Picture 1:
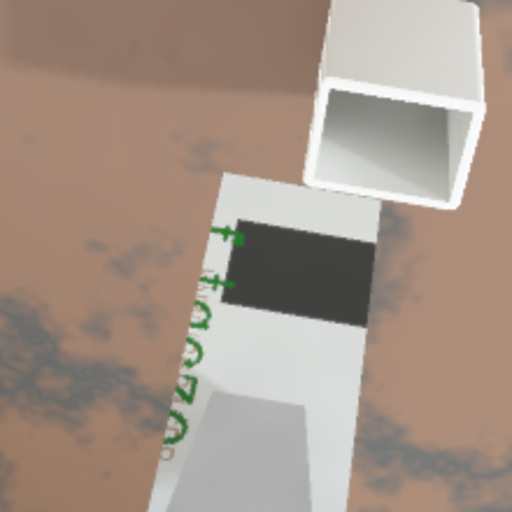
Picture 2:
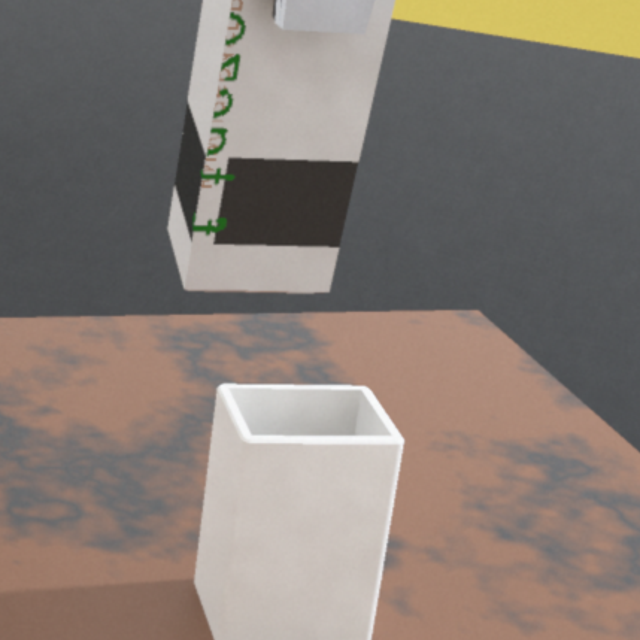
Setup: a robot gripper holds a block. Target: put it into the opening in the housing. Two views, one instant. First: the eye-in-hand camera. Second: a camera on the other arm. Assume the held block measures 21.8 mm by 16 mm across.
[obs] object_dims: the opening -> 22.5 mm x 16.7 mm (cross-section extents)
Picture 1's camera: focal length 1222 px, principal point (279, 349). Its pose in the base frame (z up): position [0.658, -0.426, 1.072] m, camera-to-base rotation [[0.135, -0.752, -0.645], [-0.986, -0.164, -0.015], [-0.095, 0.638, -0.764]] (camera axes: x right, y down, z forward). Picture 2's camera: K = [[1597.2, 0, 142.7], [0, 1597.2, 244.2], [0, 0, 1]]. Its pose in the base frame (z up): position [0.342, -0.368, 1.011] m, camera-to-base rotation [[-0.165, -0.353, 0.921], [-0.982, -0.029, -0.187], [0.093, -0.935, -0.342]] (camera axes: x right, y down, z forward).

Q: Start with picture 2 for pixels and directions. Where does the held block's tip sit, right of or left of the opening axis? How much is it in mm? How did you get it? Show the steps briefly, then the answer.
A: Tip at (245, 264), opening at (308, 411)
Gap along the axis ≈ 24.5 mm
Pushed straight in, it lands at (227, 411)
Its miss has a component of 80.1 px left
Scale that way ≈ 6.42 px/mm
Offset = 80.1 / 6.42 = 12.5 mm
=> 12.5 mm left
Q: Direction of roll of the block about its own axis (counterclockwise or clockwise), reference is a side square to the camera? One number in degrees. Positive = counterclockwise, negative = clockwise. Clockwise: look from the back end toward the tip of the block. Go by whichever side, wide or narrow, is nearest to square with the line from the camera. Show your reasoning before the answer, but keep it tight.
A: Across its tip, its midline runs from (181, 263) to (309, 266)
Square to the camera, that would run from (181, 252) to (311, 277)
So it's rolled about 17° counterclockwise
=> 17
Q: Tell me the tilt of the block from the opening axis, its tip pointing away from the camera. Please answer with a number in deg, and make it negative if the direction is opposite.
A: 13
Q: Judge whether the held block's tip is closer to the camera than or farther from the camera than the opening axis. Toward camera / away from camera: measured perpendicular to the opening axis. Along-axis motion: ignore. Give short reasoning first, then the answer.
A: Picture 2: tip at (245, 264), opening at (308, 411)
Picture 1: tip at (296, 220), opening at (391, 146)
Let g be the gap along the axis, d the offset away from picture 2's camera, and s the offset to the right in picture 2
s ≈ -12.5 mm
In picture 2 it looks 20.3 mm out along the axis: 0.9 g + 0.43 d + 0.01 s = 20.3
In picture 1 it looks 10.8 mm out along the axis: 0.51 g - 0.78 d + 0.37 s = 10.8
Solving: g = 24.5 mm, d = -3.8 mm
=> Closer
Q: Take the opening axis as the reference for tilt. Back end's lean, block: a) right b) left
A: a
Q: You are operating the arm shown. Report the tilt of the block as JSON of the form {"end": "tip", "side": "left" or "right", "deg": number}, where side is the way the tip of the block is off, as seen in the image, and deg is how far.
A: {"end": "tip", "side": "left", "deg": 3}
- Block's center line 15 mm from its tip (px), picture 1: (282, 301)
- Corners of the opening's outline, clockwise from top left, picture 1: (329, 87), (474, 112), (449, 202), (312, 179)
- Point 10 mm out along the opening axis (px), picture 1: (389, 180)
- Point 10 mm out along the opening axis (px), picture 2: (316, 353)
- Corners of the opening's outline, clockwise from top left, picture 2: (227, 387), (361, 389), (393, 436), (251, 435)
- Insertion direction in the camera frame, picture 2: [-0.09, 0.94, 0.34]
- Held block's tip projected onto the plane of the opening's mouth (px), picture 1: (309, 133)
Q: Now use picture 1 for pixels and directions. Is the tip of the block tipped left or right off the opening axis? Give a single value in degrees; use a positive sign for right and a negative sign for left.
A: 2
